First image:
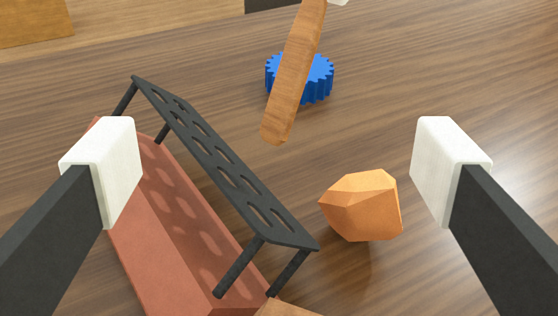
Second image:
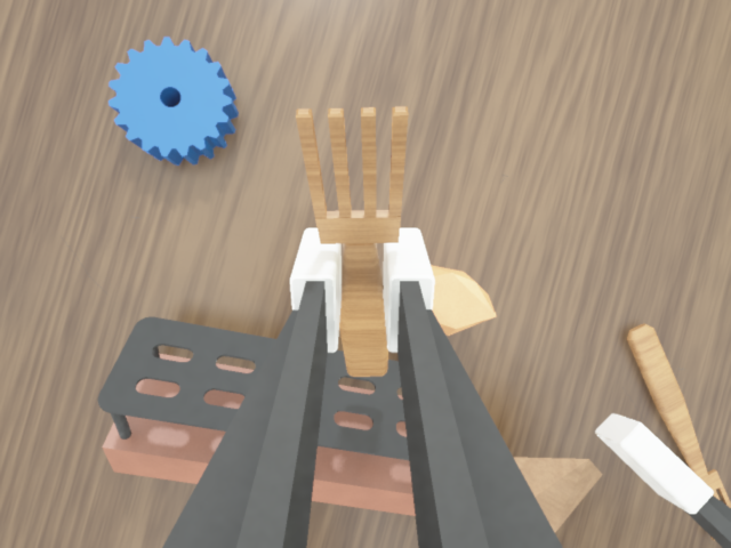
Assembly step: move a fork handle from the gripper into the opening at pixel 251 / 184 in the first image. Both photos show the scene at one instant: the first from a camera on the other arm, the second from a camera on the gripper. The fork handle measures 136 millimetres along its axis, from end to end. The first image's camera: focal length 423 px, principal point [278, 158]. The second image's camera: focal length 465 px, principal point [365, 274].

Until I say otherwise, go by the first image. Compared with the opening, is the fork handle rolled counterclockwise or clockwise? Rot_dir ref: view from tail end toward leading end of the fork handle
Counterclockwise

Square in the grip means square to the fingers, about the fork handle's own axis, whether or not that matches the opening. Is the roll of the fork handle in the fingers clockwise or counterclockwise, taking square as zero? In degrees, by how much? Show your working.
Across its leading end, its midline runs from [263, 139] to [277, 146]
Square in the fingers, that would run from [263, 139] to [277, 146]
So it's rolled about 0°
Final answer: 0 degrees

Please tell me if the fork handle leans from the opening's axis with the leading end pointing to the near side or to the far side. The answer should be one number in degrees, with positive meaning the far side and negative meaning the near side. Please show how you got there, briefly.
If it were straight, the fork handle would be seen about 81° from end-on
It's seen about 79° from end-on
Its tail end leans 81 - 79 = 2° to the near side, so its leading end points to the far side
Final answer: 2

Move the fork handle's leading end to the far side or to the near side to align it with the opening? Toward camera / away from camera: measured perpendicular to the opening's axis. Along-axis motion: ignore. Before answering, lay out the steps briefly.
The first image: leading end at [270, 142], opening at [251, 184]
The second image: leading end at [367, 371], opening at [357, 384]
Let g be the gap along the axis, d the offset away from the first image's camera, and s the offset to the right in the first image
s ≈ -4.8 mm
In the first image it looks 22.1 mm out along the axis: 0.97 g + 0.26 d = 22.1
In the second image it looks 2.0 mm across the axis (right is positive): -0.81 d + 0.58 s = 2.0
Solving: g = 24.4 mm, d = -5.9 mm
Final answer: Far side

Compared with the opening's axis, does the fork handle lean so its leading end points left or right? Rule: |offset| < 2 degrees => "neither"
Right

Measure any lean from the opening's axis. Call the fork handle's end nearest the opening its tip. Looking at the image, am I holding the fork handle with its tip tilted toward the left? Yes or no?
No

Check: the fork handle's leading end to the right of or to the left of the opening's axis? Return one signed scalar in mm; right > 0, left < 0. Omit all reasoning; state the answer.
-4.8

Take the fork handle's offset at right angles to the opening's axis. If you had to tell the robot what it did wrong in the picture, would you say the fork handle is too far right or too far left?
I'd say it's too far left.

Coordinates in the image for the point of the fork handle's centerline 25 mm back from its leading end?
[285, 93]

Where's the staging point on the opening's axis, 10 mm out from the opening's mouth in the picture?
[262, 169]

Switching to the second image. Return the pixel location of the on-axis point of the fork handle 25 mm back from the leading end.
[366, 350]

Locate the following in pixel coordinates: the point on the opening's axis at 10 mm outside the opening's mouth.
[361, 373]

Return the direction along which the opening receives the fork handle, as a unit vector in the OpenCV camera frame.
[-0.21, 0.67, 0.71]

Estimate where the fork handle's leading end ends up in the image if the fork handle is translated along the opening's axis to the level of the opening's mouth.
[356, 399]

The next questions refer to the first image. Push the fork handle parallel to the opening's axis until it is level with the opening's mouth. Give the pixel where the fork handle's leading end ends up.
[241, 181]

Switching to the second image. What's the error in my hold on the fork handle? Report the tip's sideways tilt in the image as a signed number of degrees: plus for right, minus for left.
8°
